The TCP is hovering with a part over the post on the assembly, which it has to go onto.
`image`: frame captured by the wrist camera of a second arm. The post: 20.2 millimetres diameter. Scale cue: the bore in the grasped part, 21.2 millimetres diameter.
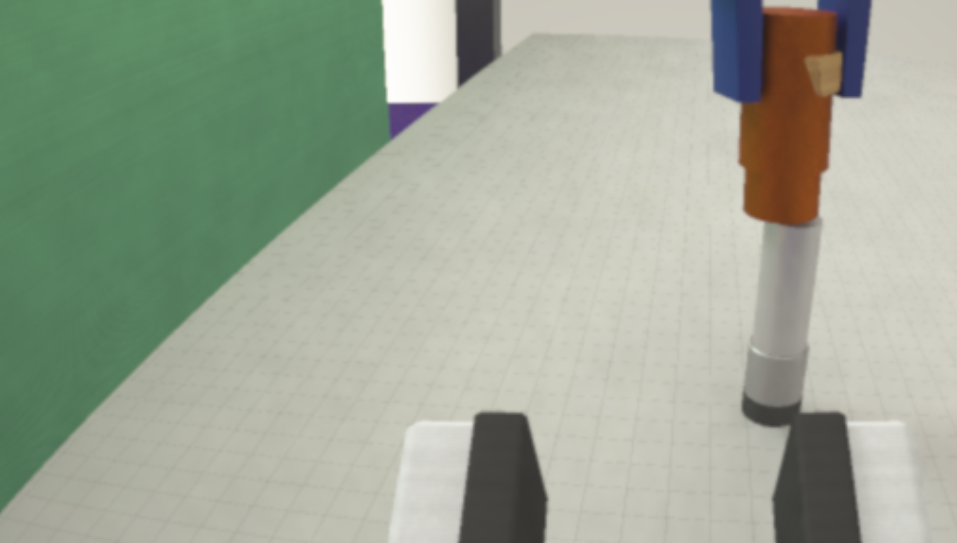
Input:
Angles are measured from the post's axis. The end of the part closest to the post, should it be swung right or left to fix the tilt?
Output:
It should be swung left.
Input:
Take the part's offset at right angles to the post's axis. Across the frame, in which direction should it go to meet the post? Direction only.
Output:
right
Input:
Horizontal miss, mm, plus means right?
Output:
-4.6 mm
